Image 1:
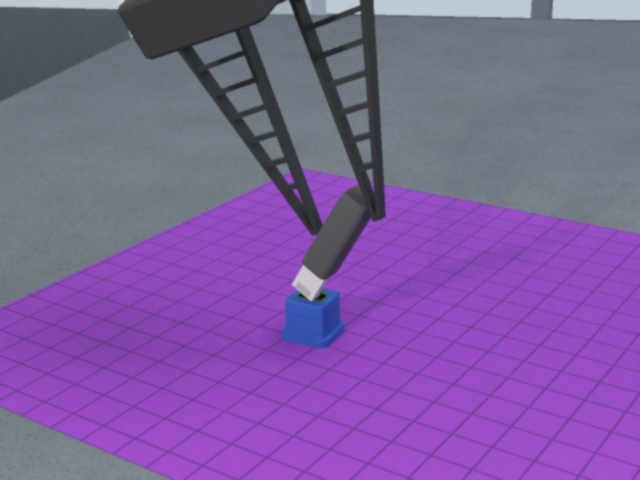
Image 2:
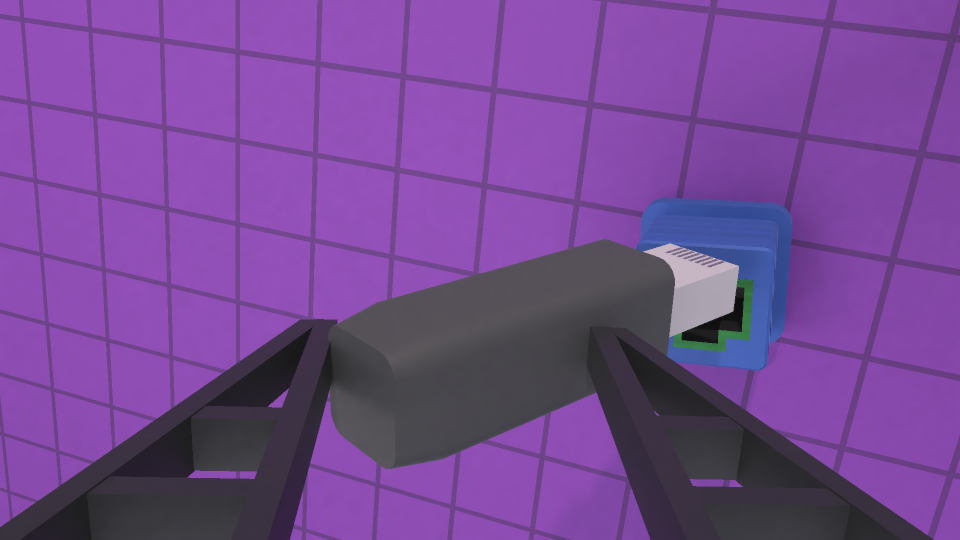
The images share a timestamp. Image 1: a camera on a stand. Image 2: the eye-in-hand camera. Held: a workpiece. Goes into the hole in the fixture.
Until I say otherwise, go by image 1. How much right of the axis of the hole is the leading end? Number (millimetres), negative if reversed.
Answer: -3.3
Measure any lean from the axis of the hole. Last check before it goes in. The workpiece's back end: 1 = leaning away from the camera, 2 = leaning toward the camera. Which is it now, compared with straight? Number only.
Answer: 2
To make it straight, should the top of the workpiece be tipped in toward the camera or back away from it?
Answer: It should be tipped 16 degrees back away from the camera.
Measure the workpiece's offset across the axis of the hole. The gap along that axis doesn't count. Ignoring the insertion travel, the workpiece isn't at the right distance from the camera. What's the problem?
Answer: It's too close to the camera.
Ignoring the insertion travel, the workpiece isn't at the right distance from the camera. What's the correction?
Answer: Move it farther from the camera.
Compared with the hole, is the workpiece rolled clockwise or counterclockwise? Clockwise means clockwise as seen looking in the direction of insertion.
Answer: Clockwise
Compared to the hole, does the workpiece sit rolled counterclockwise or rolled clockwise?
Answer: Clockwise
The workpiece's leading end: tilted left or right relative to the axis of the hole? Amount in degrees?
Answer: 26° left
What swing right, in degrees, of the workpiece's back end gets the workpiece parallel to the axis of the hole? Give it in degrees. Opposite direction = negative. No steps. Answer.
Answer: -26
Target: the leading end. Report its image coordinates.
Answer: (305, 290)
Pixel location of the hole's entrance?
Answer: (312, 295)
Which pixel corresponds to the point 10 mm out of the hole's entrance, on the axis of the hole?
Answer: (311, 275)
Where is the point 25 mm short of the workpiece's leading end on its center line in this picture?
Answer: (329, 250)
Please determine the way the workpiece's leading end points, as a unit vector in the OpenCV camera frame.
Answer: [-0.43, 0.72, 0.55]
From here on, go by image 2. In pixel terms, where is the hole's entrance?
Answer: (701, 306)
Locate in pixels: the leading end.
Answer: (701, 276)
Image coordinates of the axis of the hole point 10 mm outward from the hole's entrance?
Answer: (693, 330)
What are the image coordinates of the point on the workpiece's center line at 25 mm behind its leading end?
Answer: (577, 320)
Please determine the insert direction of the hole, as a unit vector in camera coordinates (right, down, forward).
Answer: [0.33, -0.30, 0.89]
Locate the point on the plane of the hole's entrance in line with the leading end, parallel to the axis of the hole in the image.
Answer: (705, 265)
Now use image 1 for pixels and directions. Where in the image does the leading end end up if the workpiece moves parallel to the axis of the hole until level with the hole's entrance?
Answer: (305, 301)
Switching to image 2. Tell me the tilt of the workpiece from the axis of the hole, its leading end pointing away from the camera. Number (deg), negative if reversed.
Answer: -8
